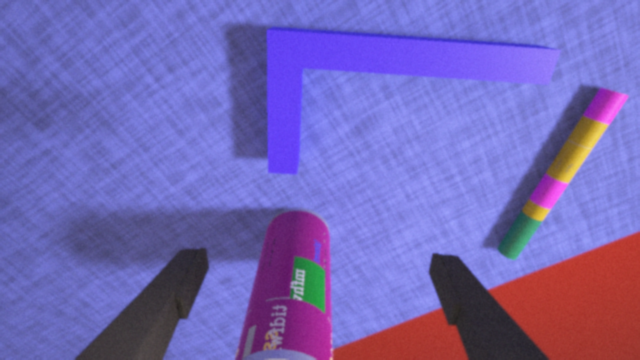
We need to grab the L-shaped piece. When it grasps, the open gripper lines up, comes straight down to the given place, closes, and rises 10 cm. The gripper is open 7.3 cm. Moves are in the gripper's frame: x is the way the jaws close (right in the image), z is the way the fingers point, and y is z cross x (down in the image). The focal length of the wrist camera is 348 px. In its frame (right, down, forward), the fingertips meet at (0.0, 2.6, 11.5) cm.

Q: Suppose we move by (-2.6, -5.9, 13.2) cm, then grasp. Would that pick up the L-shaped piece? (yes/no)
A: no

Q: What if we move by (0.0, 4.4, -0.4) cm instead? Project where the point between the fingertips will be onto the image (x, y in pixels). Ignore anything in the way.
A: (316, 359)

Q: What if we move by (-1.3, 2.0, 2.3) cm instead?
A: (286, 259)
